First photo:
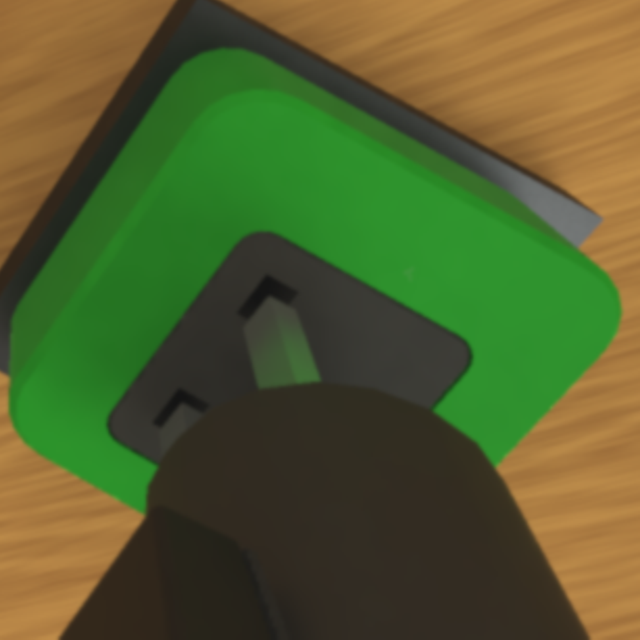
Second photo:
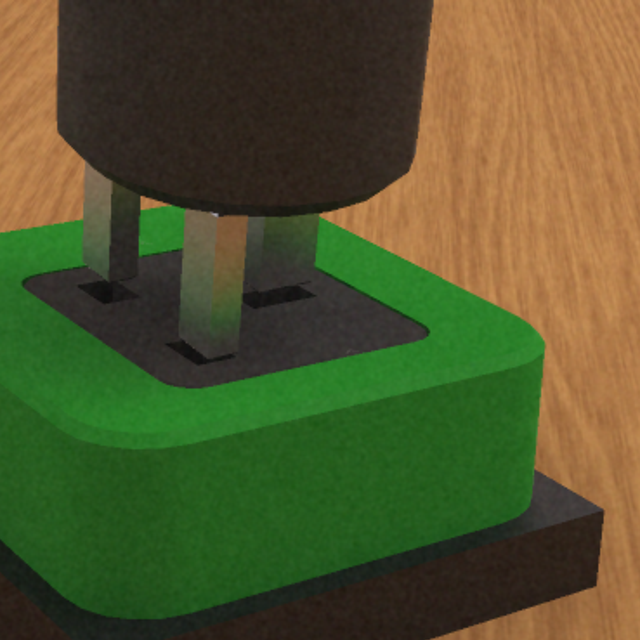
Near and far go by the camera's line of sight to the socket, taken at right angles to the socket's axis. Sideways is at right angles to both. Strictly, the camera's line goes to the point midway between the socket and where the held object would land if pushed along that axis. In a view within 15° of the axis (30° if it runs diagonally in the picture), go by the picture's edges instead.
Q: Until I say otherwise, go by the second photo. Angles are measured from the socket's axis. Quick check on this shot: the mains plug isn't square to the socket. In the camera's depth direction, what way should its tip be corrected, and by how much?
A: Toward the camera, 5.0°
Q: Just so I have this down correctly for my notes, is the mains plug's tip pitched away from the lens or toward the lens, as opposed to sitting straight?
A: Away
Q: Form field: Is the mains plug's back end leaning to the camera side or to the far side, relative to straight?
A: The back end leans 5.0° to the camera side.
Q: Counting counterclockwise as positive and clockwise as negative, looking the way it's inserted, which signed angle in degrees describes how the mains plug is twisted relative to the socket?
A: 1.9°
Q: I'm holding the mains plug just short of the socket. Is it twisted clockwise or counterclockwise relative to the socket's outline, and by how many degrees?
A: Counterclockwise, 1.9 degrees.
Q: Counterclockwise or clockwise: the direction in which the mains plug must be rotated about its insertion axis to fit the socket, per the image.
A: clockwise
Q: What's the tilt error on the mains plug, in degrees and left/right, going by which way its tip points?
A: 3.0° left
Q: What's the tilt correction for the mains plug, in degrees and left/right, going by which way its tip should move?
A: 3.0° right
